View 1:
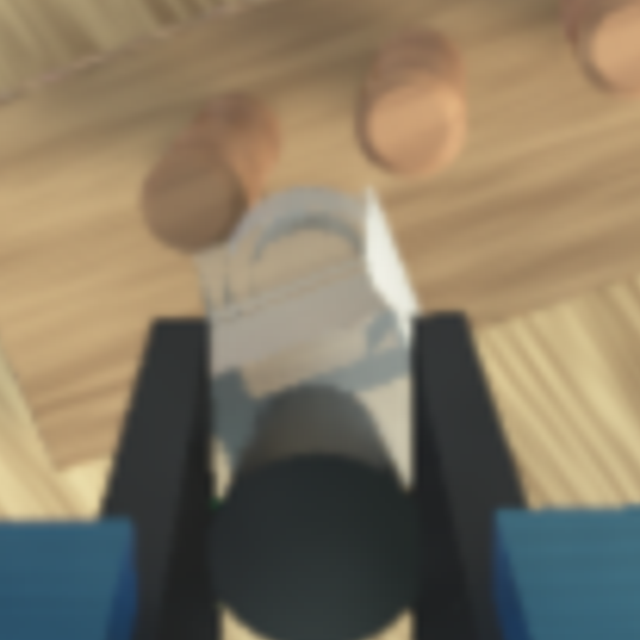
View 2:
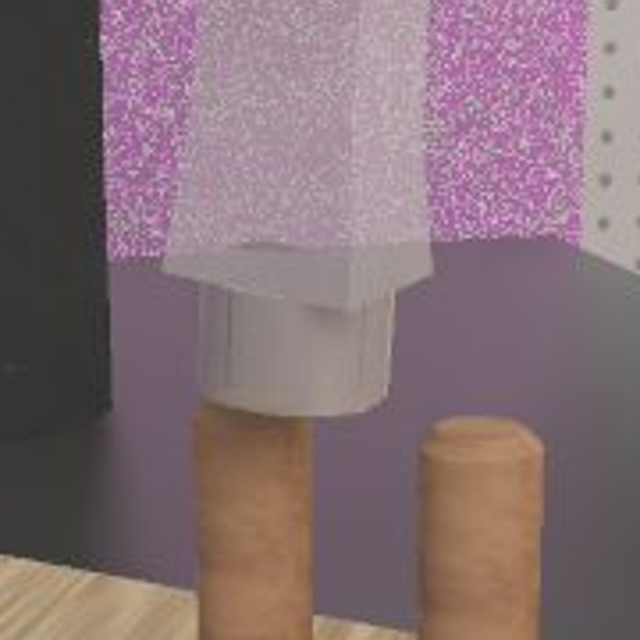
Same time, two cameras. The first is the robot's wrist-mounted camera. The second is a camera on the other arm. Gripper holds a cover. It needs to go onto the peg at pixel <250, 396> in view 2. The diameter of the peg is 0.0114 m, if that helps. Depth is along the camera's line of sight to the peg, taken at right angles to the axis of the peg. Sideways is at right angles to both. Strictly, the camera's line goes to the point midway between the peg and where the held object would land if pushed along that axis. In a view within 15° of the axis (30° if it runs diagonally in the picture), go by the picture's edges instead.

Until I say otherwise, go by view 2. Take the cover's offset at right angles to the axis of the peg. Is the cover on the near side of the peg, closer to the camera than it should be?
Yes
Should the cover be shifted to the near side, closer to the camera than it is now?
No
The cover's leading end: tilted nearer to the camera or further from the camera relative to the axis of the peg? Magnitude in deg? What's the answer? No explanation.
Further, 4 degrees
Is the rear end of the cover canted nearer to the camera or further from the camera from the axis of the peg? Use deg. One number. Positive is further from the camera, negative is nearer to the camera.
-4
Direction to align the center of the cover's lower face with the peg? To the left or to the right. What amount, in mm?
Left, 4 mm
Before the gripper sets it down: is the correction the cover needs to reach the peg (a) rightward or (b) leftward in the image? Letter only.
b
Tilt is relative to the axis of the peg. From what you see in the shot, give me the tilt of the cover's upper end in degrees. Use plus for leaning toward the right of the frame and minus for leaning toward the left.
4°
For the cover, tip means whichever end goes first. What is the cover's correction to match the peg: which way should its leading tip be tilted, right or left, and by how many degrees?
Right, 4 degrees
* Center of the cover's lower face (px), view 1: [309, 267]
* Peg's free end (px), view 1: [191, 206]
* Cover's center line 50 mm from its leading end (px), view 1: [314, 441]
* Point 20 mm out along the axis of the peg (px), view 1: [157, 255]
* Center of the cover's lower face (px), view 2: [292, 387]
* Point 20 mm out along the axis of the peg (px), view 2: [246, 186]
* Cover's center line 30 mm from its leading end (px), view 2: [312, 43]
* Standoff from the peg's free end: 4 mm
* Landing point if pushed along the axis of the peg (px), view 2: [293, 433]
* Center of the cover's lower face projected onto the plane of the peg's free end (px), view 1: [313, 256]
